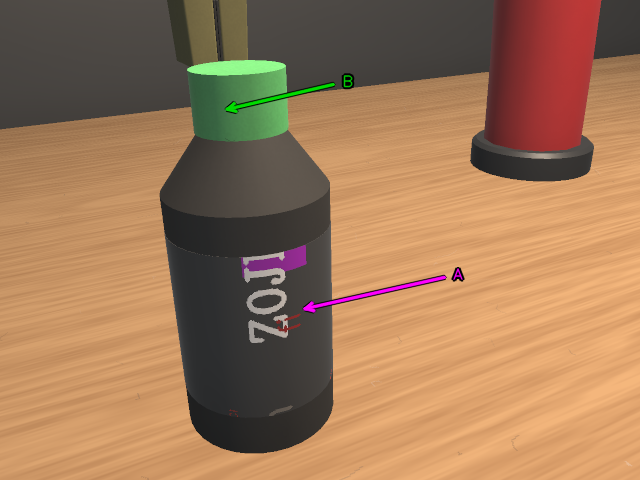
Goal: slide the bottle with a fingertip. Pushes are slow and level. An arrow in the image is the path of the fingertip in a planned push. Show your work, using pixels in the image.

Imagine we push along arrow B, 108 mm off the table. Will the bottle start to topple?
Center of mass: (253, 280)
Path: (333, 84) to (227, 109)
The push is 108 mm up, and the edge of the base is 26 mm past the center of mass.
Tipping takes table friction over about 0.2, and most tables have more.
Answer: Yes.
